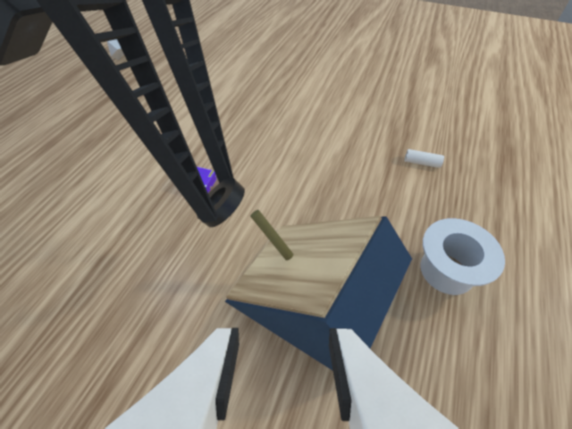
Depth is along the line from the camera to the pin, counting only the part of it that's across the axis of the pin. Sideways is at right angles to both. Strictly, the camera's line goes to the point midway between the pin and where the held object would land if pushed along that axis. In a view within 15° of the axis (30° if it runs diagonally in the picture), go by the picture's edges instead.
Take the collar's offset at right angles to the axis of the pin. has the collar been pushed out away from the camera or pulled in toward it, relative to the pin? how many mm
pushed out away from the camera, 4.7 mm
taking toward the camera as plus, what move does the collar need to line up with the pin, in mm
+4.7 mm
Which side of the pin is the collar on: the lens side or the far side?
the far side
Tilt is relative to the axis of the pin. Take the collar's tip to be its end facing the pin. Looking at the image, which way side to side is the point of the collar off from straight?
Right
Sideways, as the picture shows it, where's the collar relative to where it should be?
Too far left
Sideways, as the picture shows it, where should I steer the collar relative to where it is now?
Further right
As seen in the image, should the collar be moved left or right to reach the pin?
Right
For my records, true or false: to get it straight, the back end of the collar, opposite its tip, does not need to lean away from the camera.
False
